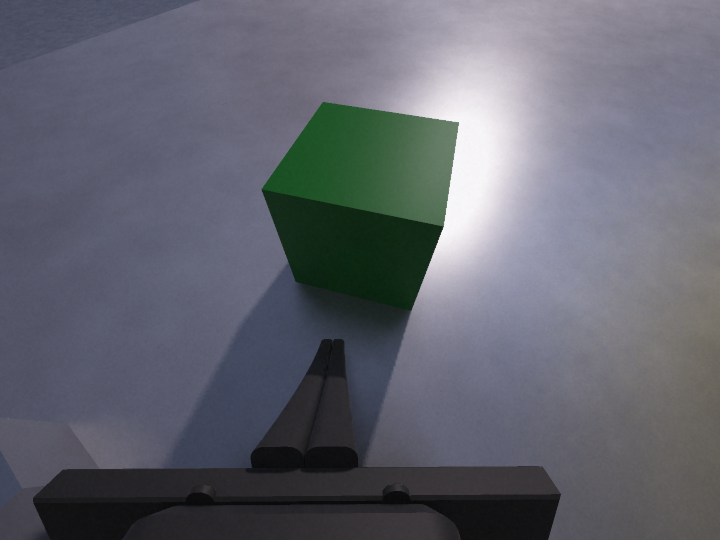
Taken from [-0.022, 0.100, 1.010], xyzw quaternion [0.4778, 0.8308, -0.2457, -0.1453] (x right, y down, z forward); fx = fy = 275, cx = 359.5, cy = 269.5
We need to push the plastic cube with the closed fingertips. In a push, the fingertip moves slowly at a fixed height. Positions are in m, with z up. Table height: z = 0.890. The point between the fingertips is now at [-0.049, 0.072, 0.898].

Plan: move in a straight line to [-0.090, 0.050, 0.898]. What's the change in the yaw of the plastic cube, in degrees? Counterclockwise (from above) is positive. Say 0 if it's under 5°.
-13

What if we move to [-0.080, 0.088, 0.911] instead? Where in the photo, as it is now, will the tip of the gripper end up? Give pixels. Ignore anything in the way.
[402, 287]
